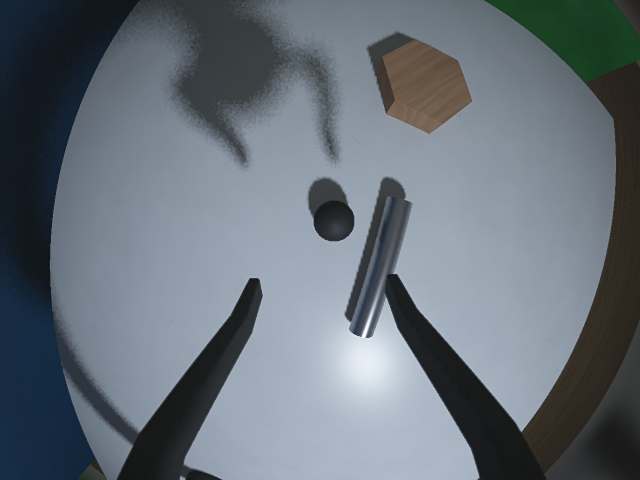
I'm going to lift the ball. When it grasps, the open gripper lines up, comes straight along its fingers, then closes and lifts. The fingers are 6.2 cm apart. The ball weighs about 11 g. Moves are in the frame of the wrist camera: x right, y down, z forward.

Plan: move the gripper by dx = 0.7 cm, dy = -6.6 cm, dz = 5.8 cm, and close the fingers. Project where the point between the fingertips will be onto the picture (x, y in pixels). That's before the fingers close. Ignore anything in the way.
(332, 180)

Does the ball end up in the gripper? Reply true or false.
false

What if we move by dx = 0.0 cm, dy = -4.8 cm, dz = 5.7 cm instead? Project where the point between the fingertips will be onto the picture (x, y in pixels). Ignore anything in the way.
(322, 204)

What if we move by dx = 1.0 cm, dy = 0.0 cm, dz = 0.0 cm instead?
(343, 286)

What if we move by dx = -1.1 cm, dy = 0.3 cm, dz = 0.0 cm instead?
(300, 292)

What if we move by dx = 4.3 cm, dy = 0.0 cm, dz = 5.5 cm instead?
(382, 271)

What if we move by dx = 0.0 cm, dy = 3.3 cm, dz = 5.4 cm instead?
(322, 317)

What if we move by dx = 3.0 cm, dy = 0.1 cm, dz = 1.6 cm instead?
(376, 282)

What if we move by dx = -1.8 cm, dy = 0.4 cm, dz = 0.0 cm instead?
(286, 293)
